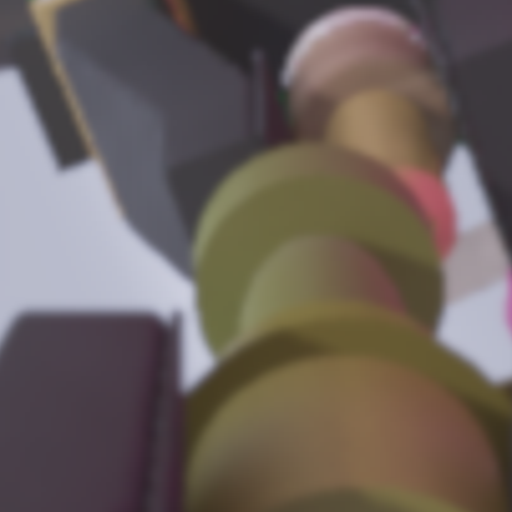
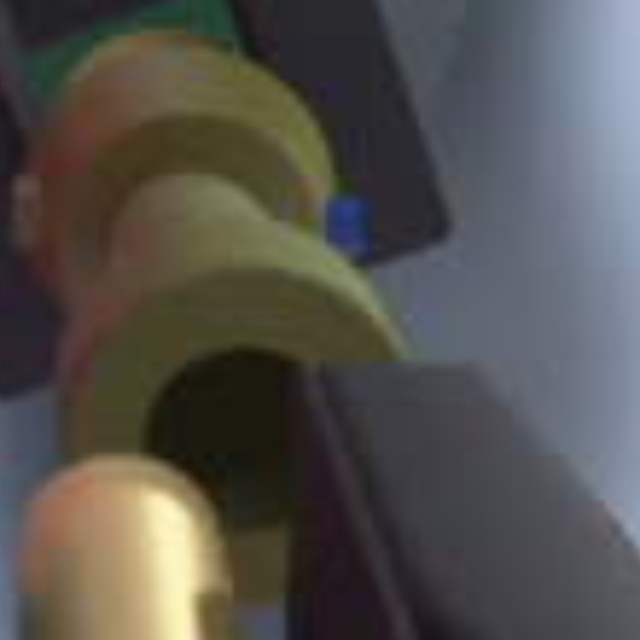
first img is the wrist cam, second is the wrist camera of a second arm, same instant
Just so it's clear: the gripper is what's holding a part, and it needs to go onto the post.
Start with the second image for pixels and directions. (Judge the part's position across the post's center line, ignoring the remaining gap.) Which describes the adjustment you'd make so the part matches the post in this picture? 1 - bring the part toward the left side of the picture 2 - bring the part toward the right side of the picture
1
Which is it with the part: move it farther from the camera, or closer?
Move it farther from the camera, 1.0 mm.
